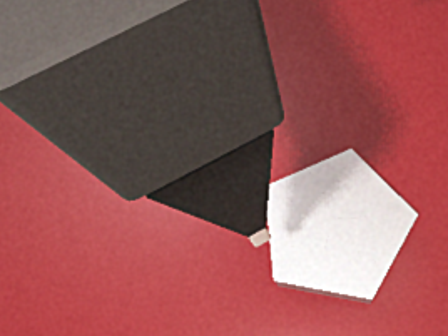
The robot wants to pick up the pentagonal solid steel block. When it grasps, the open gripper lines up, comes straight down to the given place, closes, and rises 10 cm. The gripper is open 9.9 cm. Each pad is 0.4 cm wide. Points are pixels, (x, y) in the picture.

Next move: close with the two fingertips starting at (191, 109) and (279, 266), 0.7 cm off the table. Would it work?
No.
